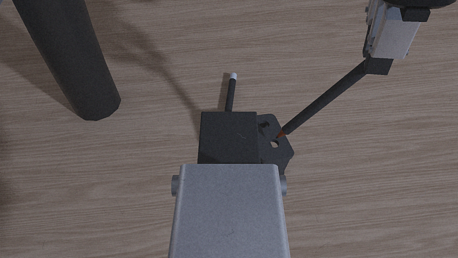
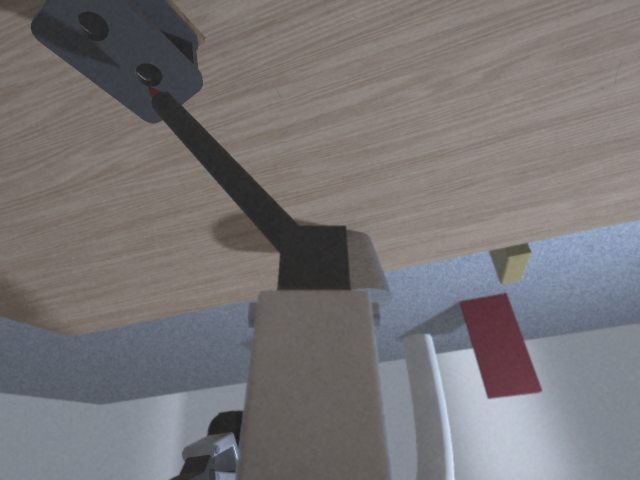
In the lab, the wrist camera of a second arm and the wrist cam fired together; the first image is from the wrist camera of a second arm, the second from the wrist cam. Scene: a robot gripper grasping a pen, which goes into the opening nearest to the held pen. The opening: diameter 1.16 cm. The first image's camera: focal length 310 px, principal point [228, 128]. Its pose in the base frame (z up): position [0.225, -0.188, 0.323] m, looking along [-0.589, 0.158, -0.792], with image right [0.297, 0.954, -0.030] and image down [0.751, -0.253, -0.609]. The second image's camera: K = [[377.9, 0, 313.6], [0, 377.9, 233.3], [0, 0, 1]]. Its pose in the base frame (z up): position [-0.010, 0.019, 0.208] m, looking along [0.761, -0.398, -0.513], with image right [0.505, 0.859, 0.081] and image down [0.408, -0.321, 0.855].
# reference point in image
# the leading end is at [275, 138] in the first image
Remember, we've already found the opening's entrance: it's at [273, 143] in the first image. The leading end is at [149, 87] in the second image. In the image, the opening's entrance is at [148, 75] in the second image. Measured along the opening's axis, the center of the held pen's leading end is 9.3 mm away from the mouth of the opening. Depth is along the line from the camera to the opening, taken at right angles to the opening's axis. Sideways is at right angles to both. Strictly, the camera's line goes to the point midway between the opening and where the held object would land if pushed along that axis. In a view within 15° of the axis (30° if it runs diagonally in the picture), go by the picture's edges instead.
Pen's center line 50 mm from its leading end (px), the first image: [309, 111]
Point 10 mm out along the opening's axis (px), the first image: [276, 137]
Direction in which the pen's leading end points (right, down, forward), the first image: [-0.53, 0.52, 0.67]
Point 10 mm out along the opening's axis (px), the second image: [148, 87]
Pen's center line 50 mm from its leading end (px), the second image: [198, 141]
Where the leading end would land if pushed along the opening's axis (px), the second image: [149, 76]
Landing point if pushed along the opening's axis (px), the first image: [273, 143]

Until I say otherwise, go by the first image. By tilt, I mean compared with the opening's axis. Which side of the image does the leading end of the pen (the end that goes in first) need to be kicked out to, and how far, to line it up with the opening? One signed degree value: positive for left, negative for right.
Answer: -23°
